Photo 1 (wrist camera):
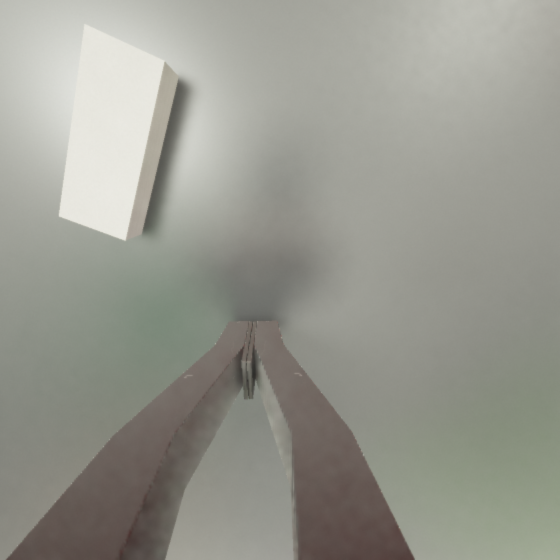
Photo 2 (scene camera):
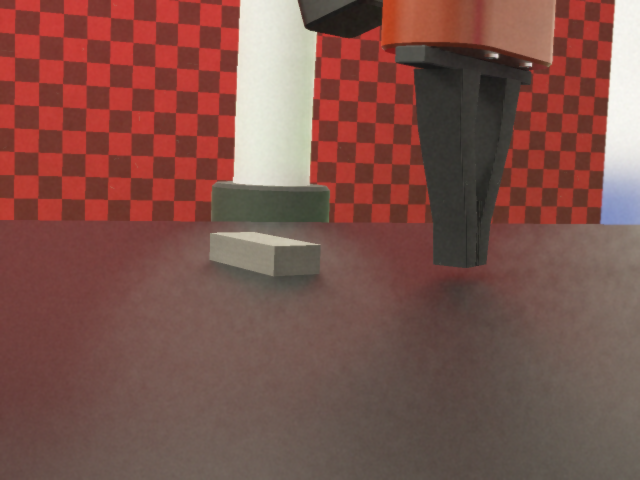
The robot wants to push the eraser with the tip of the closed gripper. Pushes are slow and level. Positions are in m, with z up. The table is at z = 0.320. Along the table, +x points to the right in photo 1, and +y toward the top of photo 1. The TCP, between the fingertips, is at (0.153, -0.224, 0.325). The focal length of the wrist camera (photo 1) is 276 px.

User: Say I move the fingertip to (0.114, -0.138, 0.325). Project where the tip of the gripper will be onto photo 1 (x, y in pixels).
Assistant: (111, 82)

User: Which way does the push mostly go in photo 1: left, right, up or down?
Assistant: up

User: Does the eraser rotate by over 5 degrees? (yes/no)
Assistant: yes
